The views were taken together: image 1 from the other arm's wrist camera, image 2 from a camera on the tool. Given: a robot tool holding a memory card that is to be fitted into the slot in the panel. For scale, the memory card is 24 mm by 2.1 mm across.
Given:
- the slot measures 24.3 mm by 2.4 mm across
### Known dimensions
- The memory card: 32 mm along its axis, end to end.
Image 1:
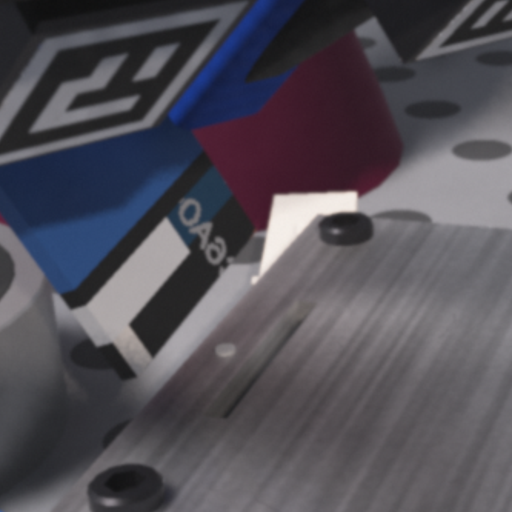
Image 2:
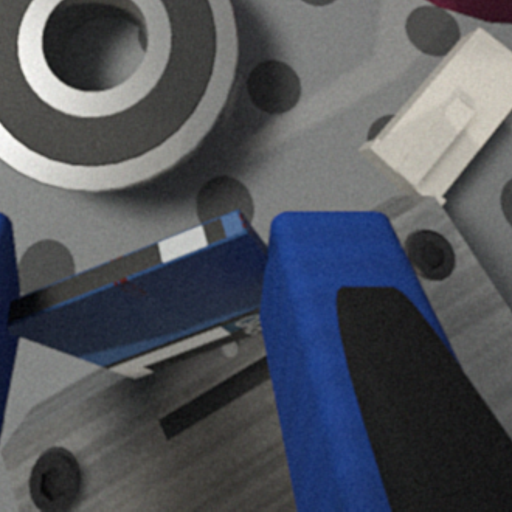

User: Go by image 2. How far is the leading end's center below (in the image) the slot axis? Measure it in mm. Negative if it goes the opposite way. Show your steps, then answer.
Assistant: Leading end at [219, 337], slot at [245, 380]
Gap along the axis ≈ 5.3 mm
Pushed straight in, it lands at [217, 328]
Its miss has a component of 51.7 px toward the top of the picture
Scale that way ≈ 9.04 px/mm
Offset = 51.7 / 9.04 = 5.7 mm
Answer: -5.7
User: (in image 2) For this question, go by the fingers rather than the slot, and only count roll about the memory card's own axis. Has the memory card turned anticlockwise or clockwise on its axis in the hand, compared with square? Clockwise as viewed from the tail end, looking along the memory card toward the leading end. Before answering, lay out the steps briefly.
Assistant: Across its leading end, its midline runs from [133, 369] to [308, 304]
Square in the fingers, that would run from [131, 344] to [315, 329]
So it's rolled about 13° anticlockwise
Answer: anticlockwise
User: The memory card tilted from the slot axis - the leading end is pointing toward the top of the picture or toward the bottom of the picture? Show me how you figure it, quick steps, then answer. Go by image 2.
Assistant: Leading end at [219, 337]
30 mm back along its center line: [126, 275]
If it were straight, that would be at [242, 424]
The difference has a component of 137.5 px toward the top of the picture
At about 14.12 px/mm, that's 137.5 / 14.12 = 9.7 mm
Its tail end leans asin(9.7 / 30) = 19° that way, so its leading end points toward the bottom of the picture
Answer: down
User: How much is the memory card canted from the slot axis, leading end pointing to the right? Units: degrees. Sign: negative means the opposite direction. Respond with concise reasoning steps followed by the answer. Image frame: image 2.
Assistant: Leading end at [219, 337]
30 mm back along its center line: [126, 275]
If it were straight, that would be at [242, 424]
The difference has a component of 112.3 px to the left
At about 11.89 px/mm, that's 112.3 / 11.89 = 9.4 mm
Its tail end leans asin(9.4 / 30) = 18° that way, so its leading end points to the right
Answer: 18
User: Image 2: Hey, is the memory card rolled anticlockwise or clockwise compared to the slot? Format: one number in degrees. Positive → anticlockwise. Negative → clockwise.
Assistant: -9
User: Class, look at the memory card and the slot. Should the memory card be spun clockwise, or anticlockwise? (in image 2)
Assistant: anticlockwise
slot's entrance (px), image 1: [263, 355]
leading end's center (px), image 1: [194, 302]
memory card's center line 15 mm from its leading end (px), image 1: [107, 176]
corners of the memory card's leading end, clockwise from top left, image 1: [242, 236], [257, 231], [139, 378], [123, 382]
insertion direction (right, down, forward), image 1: [0.02, 0.92, 0.40]
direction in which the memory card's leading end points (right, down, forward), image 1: [0.47, 0.80, 0.37]
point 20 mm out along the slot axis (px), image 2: [265, 440]
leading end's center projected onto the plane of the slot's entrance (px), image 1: [199, 351]
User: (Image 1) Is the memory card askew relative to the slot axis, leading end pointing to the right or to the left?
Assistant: right
